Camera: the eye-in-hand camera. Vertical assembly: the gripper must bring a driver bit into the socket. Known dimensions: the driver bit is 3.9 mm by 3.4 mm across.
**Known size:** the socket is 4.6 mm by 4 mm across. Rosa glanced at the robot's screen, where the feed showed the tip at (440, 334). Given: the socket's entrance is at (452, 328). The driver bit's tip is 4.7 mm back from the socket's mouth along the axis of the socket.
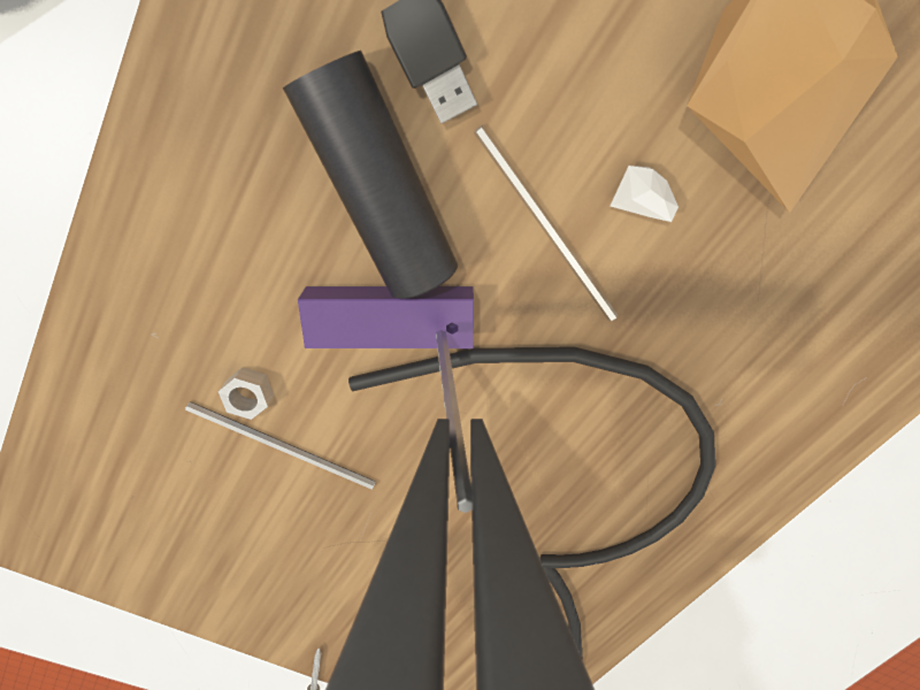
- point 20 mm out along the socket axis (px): (451, 356)
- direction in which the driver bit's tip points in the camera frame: [-0.09, -0.46, 0.88]
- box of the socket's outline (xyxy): [446, 322, 458, 334]

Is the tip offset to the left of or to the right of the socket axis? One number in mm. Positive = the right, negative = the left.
-3.7

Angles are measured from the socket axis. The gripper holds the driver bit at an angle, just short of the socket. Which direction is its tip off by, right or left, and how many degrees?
Left, 5 degrees

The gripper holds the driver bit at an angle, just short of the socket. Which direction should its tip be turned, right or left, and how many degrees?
Right, 5 degrees
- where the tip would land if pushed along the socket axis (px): (441, 328)
